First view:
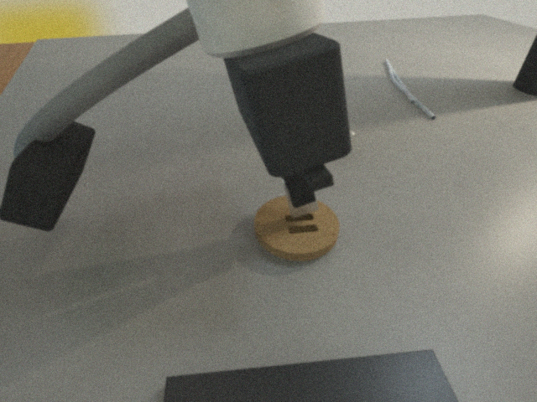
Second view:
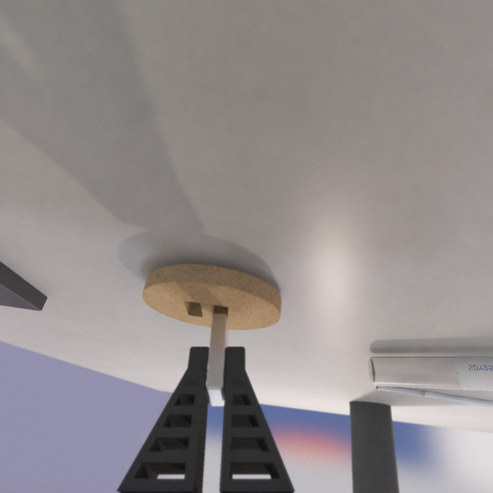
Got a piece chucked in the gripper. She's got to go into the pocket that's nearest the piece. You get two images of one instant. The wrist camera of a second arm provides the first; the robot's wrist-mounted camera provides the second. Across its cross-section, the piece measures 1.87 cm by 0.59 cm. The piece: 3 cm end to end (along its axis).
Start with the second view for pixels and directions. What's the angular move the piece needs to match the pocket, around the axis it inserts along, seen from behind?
5 degrees clockwise
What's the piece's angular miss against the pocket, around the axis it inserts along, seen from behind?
5 degrees counterclockwise
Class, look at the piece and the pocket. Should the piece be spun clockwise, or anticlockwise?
clockwise
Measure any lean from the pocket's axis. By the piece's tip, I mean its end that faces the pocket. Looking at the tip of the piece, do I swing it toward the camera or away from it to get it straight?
Toward
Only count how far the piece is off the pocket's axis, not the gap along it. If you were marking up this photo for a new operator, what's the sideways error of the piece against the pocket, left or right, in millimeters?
Right, 1.0 mm
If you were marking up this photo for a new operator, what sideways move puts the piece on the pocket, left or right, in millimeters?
Left, 1.0 mm
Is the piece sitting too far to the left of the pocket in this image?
No
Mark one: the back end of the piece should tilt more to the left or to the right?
left
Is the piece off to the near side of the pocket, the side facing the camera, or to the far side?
far
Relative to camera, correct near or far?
Near
